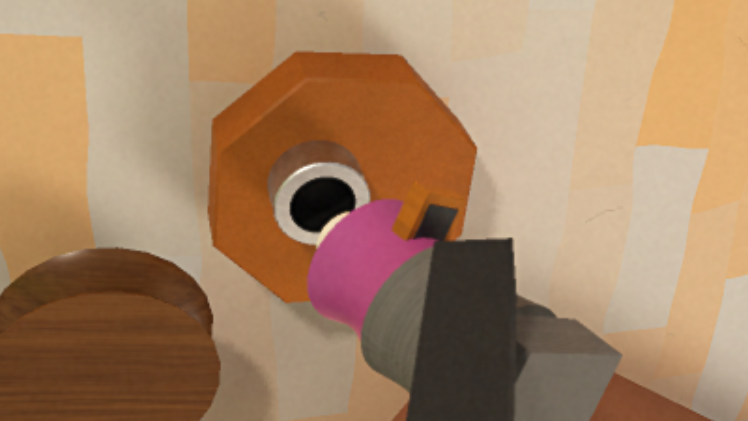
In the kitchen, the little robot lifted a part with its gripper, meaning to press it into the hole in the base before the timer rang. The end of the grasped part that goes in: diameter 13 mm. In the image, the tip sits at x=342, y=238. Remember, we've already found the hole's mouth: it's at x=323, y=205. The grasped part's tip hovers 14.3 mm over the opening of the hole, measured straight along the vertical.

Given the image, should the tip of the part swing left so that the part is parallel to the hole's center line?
No
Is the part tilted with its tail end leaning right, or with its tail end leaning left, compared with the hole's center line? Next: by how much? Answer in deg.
Right, 20°
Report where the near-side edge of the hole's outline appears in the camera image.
x=313, y=178
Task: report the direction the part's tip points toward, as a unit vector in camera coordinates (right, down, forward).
[-0.67, -0.40, 0.63]
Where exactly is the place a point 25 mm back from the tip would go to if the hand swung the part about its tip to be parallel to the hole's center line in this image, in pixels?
x=367, y=310
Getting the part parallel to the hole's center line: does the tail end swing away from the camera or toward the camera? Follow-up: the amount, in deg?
Toward, 6°
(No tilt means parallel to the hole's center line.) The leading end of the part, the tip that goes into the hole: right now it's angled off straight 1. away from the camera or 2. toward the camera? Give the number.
2
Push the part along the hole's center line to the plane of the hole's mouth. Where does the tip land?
x=329, y=203
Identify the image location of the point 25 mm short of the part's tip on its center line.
x=411, y=298
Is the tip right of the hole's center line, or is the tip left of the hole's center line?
Right
